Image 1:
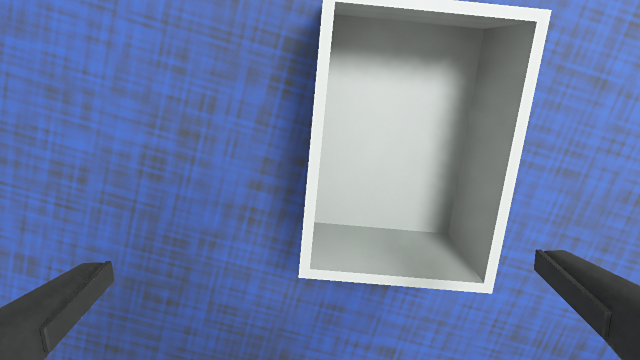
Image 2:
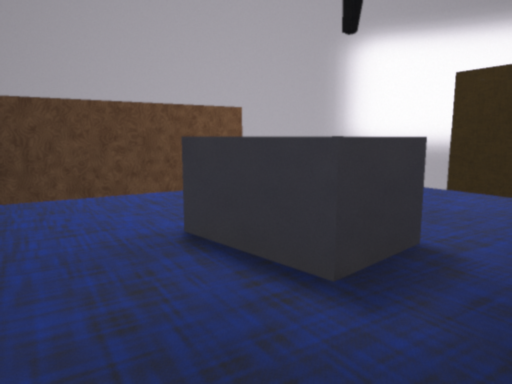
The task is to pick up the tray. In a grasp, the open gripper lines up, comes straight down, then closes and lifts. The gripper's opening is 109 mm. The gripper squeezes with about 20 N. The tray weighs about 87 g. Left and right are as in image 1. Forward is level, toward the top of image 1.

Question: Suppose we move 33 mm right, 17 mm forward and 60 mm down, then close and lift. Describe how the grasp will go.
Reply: It's held firmly, and lifts cleanly.

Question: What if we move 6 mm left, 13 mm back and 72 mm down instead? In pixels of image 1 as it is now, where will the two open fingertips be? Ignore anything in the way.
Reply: [174, 221] and [437, 213]

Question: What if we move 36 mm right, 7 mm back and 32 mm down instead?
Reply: [267, 246] and [598, 237]

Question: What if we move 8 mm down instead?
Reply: [124, 257] and [521, 246]
